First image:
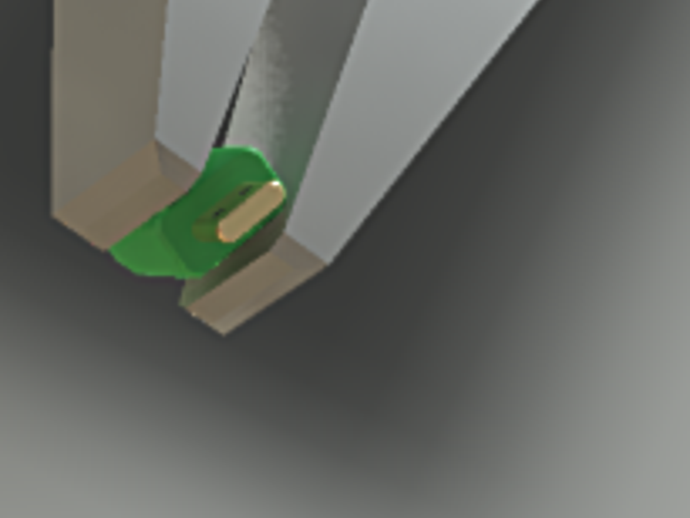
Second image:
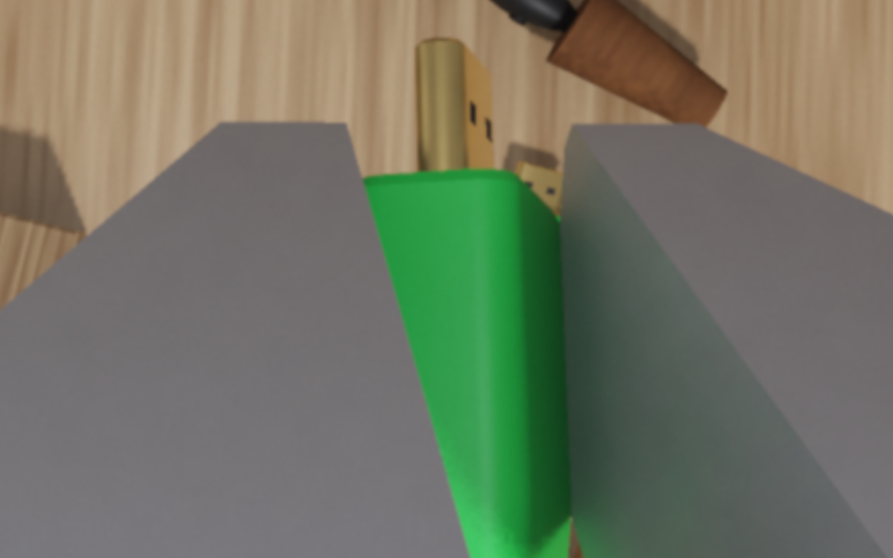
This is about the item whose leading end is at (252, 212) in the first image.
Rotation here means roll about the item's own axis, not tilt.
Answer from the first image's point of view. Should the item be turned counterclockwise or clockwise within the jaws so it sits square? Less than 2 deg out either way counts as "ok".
Counterclockwise
